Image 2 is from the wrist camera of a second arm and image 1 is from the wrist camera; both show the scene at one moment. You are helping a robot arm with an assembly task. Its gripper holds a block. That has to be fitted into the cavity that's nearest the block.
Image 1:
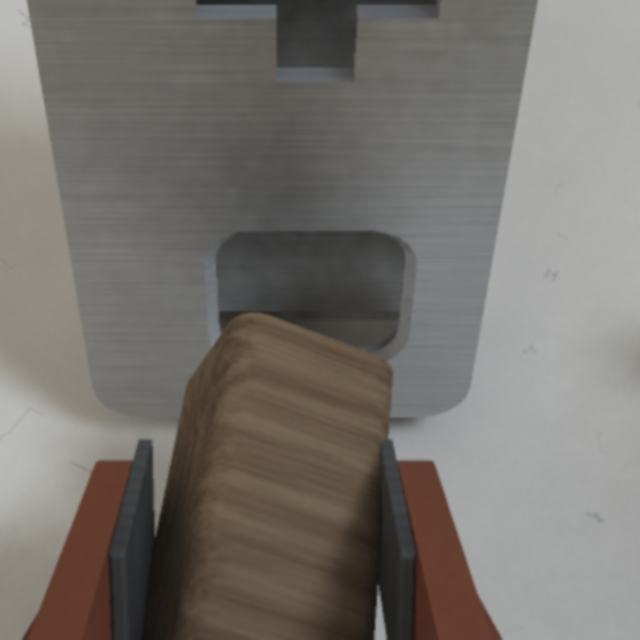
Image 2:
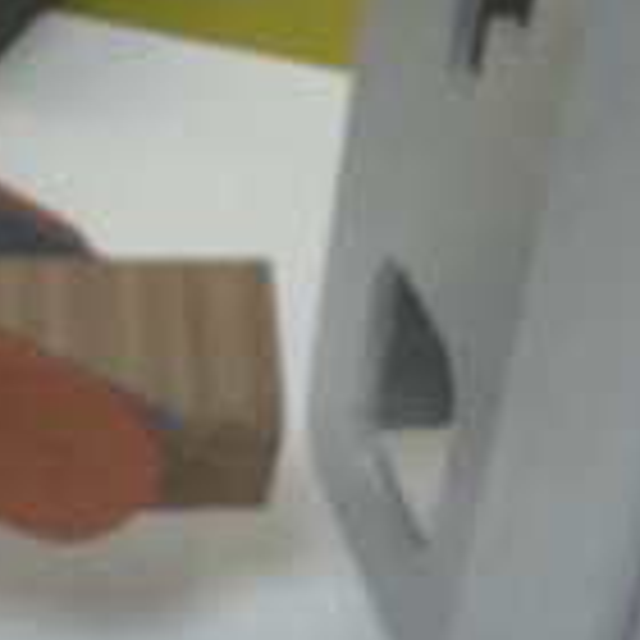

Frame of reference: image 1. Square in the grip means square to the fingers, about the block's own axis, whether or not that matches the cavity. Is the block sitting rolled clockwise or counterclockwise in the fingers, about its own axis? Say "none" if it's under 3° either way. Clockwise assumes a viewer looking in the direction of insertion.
clockwise
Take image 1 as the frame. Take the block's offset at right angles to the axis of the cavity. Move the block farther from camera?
Yes
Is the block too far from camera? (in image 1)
No
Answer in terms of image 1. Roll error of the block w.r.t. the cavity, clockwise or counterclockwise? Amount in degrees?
clockwise, 24°
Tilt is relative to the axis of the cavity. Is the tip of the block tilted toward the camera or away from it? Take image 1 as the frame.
toward
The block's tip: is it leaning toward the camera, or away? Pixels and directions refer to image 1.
toward
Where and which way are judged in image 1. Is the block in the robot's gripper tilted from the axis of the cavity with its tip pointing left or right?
right
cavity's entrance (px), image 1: (309, 302)
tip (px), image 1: (287, 379)
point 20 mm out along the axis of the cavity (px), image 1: (313, 446)
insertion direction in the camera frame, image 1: [0.00, -0.70, 0.71]
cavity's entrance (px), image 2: (400, 408)
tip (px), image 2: (267, 385)
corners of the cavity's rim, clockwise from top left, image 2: (384, 249), (456, 377), (417, 571), (353, 434)
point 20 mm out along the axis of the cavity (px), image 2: (190, 419)
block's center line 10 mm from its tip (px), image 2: (159, 386)
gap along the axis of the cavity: 12.3 mm
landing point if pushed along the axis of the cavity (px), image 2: (394, 379)
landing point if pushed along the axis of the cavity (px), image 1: (287, 294)
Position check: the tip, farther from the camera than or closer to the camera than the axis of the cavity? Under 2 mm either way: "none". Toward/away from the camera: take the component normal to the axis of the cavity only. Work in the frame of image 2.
none
